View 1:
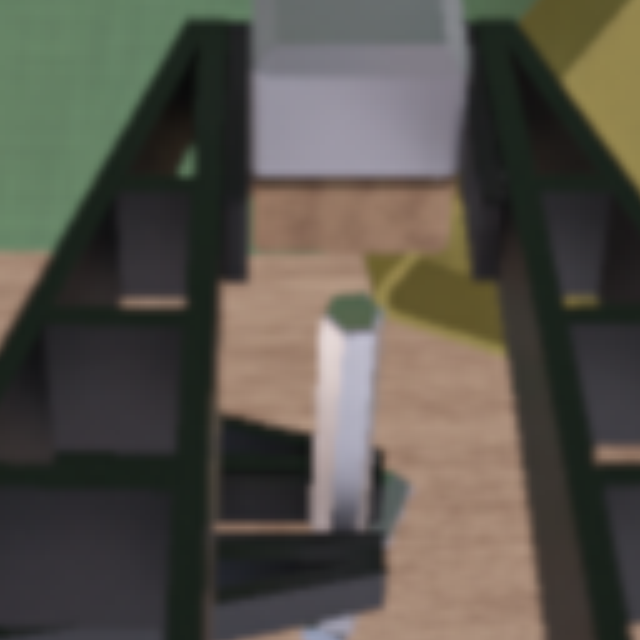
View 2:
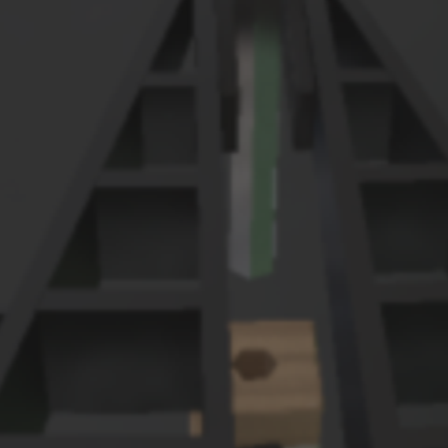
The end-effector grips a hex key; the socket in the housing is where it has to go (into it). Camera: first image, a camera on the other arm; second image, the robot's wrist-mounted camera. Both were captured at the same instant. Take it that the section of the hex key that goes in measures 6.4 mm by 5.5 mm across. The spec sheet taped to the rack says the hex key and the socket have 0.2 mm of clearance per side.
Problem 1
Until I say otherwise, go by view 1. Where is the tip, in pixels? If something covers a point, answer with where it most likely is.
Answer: (353, 311)
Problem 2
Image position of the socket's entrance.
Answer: (347, 178)
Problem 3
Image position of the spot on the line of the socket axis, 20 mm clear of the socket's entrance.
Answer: (339, 313)
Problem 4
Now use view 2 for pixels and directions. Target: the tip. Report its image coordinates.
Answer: (252, 264)
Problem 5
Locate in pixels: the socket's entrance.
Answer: (254, 364)
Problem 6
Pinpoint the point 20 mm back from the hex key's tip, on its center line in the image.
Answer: (254, 150)
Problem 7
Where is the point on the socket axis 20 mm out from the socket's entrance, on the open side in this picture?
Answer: (257, 265)
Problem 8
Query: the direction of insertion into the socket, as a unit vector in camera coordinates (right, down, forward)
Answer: [0.01, 0.88, 0.48]
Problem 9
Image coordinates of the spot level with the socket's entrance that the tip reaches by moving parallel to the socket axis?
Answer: (249, 357)
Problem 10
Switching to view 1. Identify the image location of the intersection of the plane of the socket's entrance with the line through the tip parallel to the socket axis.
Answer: (362, 183)
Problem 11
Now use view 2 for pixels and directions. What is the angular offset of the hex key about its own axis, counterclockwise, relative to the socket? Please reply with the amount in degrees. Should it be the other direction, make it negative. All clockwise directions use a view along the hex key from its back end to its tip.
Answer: 22.1
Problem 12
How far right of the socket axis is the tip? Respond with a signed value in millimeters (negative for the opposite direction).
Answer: -1
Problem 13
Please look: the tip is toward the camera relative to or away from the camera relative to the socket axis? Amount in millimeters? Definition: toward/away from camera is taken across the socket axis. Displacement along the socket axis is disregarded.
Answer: 1 mm away
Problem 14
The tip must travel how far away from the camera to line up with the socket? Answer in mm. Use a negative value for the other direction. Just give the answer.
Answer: -1
